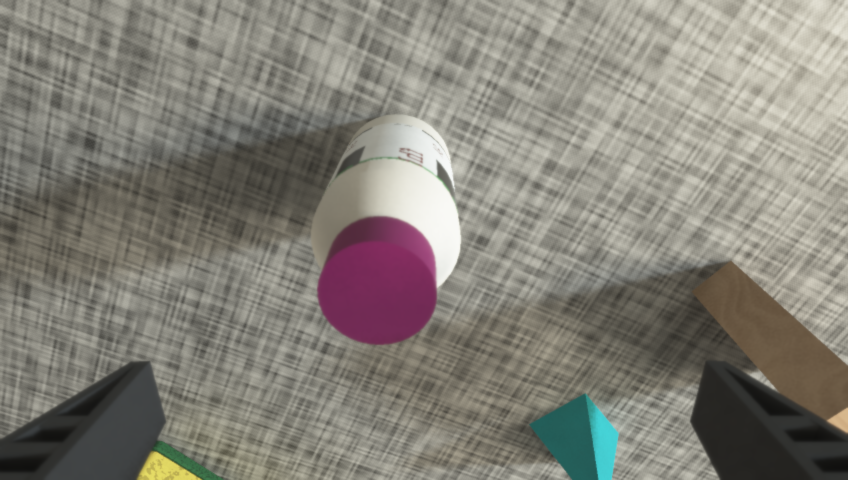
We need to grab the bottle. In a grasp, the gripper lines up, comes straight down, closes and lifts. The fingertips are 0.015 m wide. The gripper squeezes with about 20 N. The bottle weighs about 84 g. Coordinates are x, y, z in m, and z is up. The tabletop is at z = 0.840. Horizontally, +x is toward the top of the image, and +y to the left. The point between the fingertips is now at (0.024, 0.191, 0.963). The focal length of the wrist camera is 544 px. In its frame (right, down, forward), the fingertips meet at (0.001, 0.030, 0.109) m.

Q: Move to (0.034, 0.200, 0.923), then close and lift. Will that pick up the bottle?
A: Yes.

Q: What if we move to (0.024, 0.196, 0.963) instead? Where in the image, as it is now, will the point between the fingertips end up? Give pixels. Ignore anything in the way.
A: (401, 392)

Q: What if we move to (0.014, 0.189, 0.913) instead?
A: (431, 304)

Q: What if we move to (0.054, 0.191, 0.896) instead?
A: (427, 152)

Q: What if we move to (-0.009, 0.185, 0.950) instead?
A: (448, 460)

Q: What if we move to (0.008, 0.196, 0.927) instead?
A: (407, 349)

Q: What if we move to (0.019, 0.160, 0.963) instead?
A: (576, 410)

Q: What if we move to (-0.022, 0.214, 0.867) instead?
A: (368, 319)
